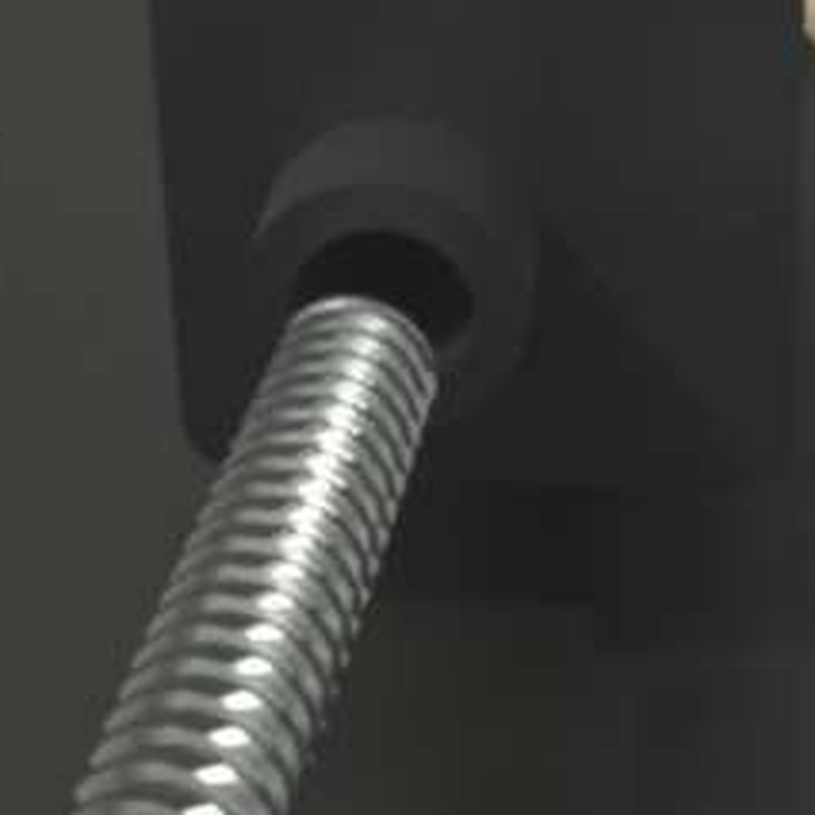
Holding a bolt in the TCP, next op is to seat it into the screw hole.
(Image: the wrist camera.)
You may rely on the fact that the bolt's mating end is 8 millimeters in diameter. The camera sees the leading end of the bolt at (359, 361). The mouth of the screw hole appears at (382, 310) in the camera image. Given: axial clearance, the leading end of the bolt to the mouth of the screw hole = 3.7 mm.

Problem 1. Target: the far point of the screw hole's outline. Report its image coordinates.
(361, 385)
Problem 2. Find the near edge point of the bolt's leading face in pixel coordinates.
(377, 297)
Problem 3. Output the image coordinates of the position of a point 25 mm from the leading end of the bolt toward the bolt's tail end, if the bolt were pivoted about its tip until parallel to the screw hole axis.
(236, 791)
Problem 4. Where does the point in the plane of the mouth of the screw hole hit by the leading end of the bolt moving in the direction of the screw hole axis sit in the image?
(372, 315)
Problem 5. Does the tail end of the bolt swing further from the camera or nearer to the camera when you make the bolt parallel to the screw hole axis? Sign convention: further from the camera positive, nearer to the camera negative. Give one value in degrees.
-1
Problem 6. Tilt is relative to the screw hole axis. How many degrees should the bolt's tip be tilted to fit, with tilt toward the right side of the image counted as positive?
-4°
